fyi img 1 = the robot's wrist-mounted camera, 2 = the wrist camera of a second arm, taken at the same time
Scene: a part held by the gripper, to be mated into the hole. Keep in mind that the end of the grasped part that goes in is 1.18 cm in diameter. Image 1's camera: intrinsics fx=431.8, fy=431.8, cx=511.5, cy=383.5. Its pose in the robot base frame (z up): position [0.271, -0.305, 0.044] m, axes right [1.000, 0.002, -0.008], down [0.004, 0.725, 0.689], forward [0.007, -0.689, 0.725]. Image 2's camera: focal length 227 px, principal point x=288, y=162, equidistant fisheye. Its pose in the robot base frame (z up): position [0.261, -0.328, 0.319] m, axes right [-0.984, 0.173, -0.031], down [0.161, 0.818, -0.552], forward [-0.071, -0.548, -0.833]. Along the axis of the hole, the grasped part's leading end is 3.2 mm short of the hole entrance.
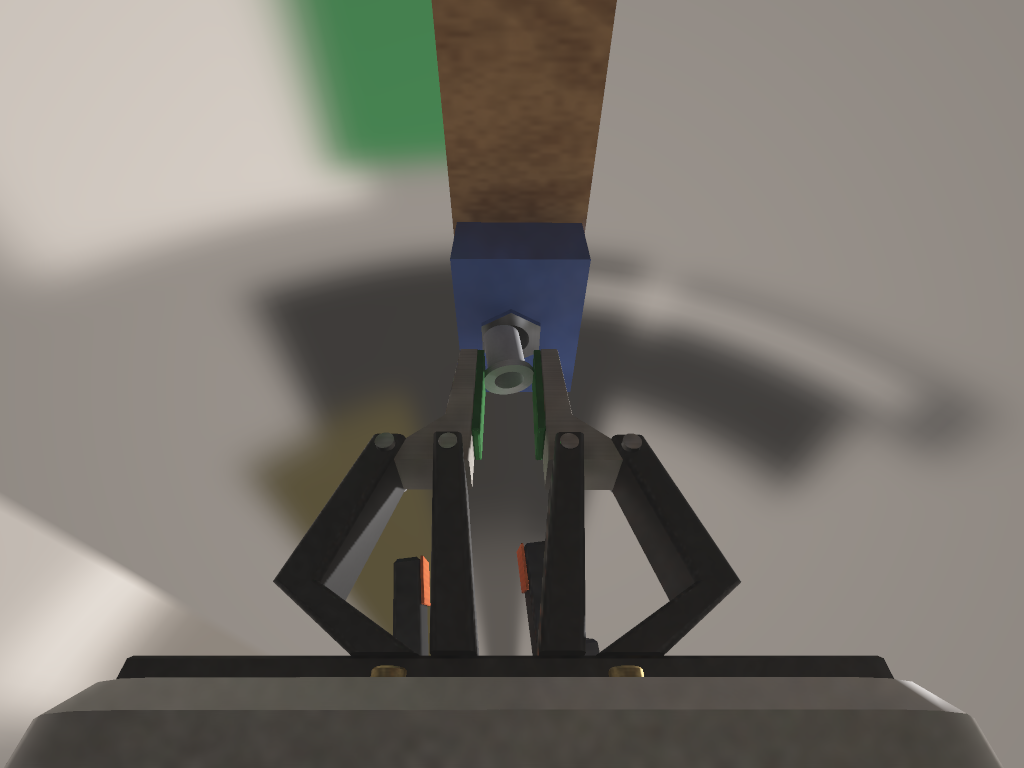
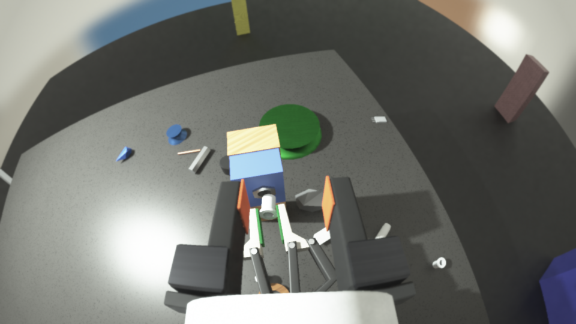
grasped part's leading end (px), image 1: x=501, y=336
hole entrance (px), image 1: x=510, y=339
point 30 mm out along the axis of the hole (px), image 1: x=510, y=406
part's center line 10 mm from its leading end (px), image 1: x=505, y=361
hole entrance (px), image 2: x=264, y=193
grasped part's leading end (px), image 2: x=269, y=198
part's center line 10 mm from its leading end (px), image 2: x=268, y=207
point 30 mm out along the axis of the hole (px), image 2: x=269, y=225
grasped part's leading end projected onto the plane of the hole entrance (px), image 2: x=268, y=194
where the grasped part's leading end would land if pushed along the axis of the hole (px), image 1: x=501, y=330
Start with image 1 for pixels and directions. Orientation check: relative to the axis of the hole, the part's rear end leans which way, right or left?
right
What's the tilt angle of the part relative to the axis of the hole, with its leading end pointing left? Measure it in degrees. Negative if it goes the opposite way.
9
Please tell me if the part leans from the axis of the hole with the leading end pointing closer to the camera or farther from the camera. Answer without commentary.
closer
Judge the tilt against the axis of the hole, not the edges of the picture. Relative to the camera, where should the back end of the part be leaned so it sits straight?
Toward the camera
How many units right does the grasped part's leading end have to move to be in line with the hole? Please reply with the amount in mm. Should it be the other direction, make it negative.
3.3
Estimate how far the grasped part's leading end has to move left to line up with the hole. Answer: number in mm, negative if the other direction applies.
-3.3
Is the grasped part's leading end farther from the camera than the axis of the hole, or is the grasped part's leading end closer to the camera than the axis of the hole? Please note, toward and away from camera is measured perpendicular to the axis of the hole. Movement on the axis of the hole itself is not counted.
closer
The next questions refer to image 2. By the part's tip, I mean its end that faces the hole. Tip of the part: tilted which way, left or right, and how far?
10° to the right
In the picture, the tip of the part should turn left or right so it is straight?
left
